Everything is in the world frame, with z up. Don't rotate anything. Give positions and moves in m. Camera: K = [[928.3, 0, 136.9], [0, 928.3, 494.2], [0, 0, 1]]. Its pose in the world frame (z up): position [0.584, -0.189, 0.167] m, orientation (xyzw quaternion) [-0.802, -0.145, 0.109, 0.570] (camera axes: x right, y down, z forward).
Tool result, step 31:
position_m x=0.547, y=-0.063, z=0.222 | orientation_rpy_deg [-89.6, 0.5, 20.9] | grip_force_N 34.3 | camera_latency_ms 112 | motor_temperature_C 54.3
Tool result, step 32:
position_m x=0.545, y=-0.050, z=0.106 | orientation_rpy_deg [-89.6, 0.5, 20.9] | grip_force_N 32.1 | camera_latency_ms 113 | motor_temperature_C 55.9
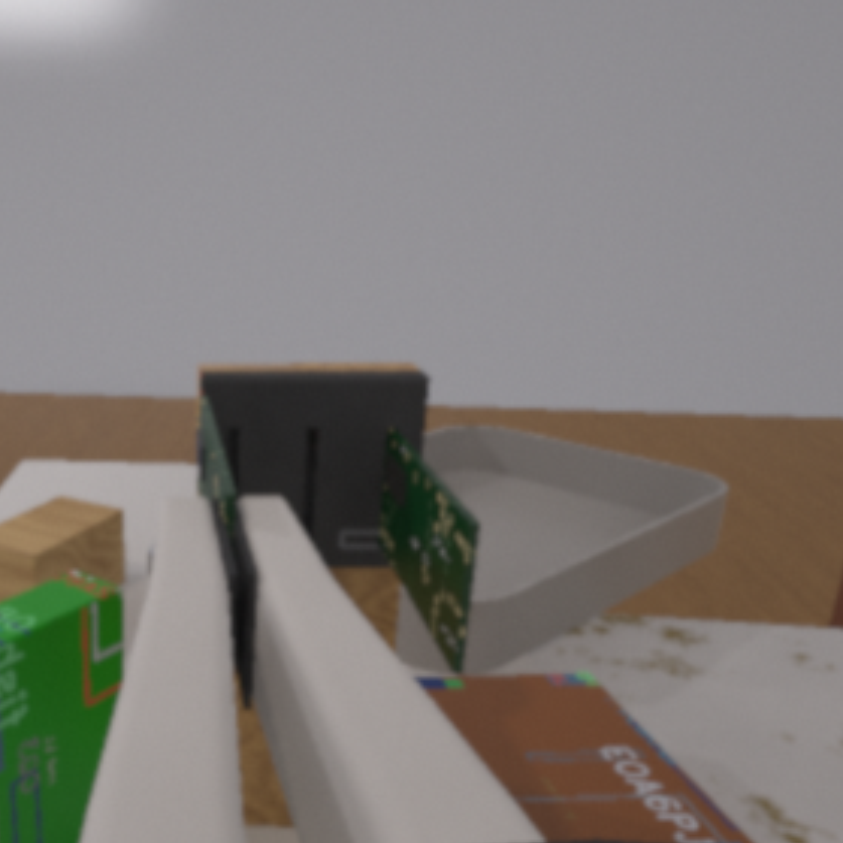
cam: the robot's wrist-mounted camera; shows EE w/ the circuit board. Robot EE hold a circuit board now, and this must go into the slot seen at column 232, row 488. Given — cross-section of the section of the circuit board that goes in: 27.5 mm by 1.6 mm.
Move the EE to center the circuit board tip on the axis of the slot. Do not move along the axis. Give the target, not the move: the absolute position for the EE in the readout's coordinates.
x=0.552, y=-0.048, z=0.098
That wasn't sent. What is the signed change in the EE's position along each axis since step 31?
x=-0.002, y=0.013, z=-0.116
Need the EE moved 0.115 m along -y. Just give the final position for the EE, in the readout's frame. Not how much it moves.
x=0.545, y=-0.165, z=0.106
